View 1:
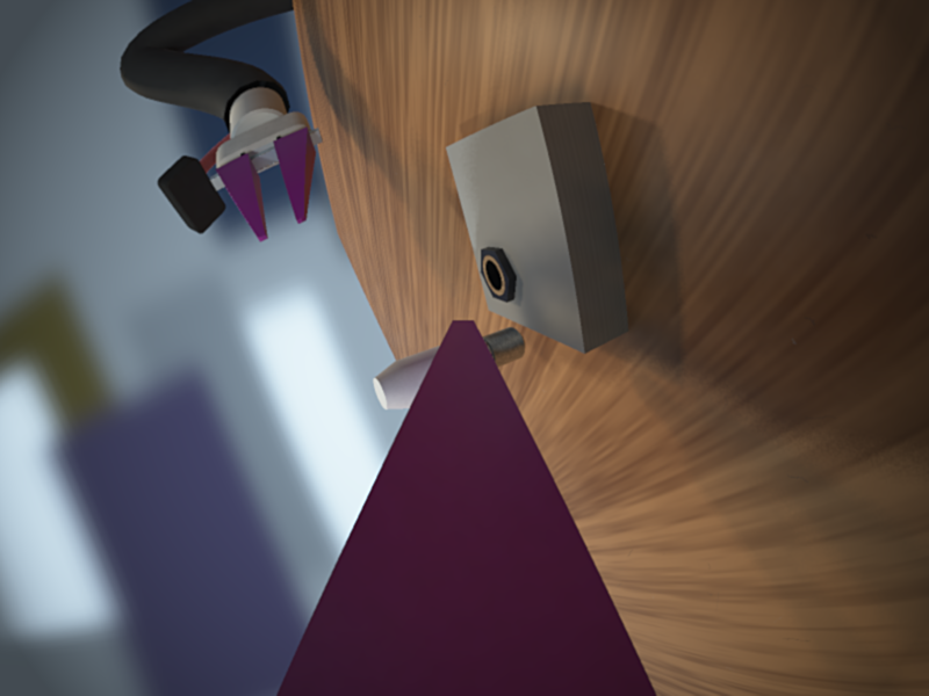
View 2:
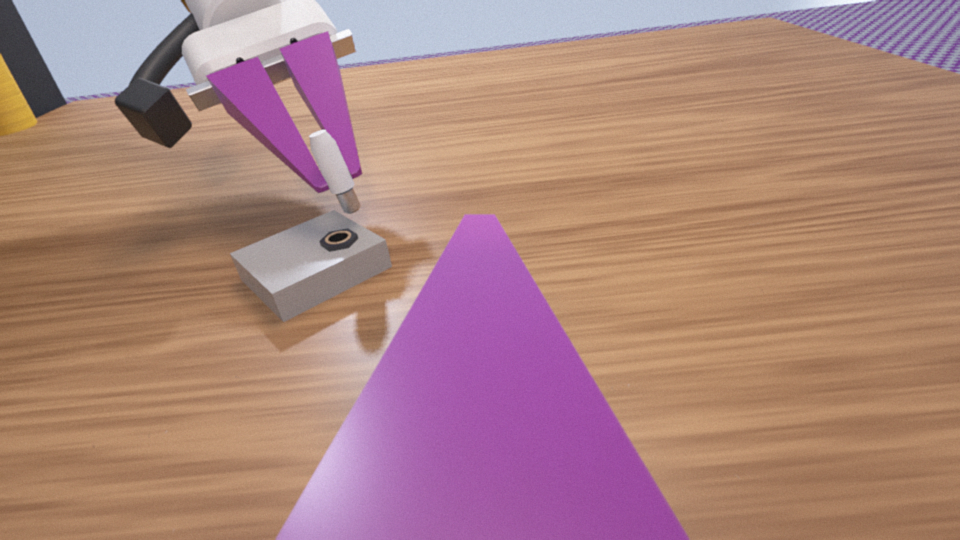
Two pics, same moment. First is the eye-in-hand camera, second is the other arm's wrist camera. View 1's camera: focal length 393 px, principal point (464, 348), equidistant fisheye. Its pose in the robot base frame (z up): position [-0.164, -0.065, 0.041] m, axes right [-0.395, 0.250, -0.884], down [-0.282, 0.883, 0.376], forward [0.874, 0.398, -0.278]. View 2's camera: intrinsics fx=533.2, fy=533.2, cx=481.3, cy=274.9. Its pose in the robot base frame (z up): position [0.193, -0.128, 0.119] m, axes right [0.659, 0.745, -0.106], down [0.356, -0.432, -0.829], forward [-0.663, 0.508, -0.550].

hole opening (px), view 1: (493, 275)
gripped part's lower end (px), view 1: (518, 341)
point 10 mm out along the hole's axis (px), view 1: (466, 285)
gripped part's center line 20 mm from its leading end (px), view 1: (463, 362)
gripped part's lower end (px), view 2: (353, 210)
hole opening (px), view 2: (338, 237)
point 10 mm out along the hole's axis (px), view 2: (333, 220)
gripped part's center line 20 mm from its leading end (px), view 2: (338, 178)
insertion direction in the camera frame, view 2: [0.11, 0.83, 0.55]
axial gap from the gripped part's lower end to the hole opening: 4 mm
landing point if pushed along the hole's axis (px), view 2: (354, 216)
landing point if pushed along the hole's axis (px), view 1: (527, 337)
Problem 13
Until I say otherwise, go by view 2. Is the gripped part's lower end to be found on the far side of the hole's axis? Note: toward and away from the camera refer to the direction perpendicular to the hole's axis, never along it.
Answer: yes
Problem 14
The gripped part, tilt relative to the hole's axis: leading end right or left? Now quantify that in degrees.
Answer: 9° right
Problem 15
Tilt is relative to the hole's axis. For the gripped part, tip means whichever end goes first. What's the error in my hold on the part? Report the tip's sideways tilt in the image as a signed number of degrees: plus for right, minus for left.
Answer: 9°
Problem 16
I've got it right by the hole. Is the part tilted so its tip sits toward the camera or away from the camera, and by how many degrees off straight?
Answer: Tip toward the camera, 5°
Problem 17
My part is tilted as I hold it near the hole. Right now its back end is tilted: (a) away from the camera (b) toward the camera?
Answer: a
